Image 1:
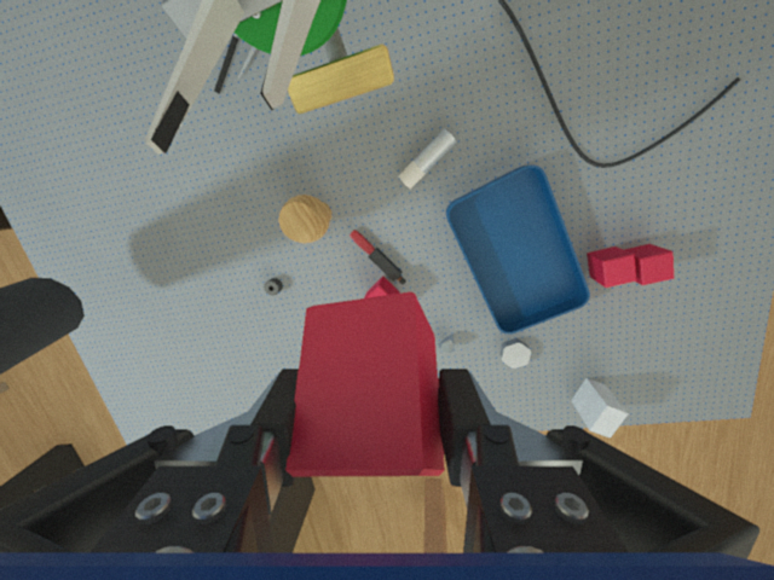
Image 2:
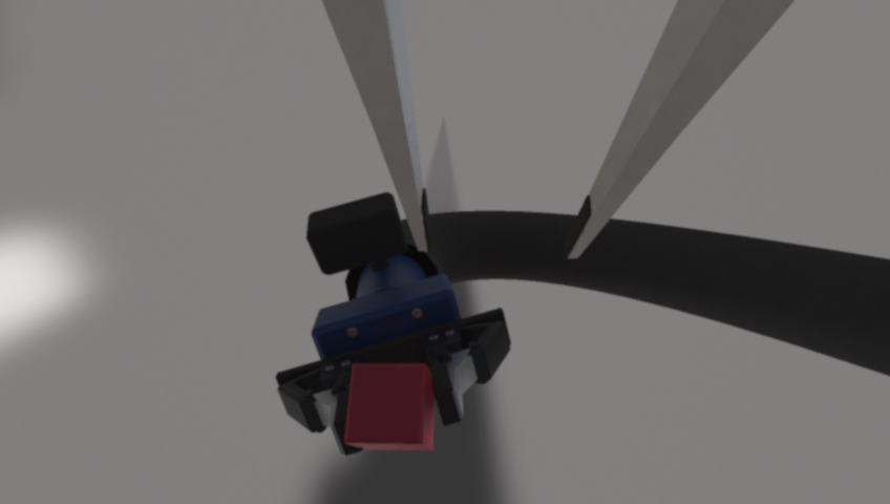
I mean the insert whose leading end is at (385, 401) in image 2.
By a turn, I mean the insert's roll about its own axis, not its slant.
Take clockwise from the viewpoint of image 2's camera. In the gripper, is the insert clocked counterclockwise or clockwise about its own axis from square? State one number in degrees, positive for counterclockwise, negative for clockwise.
-16
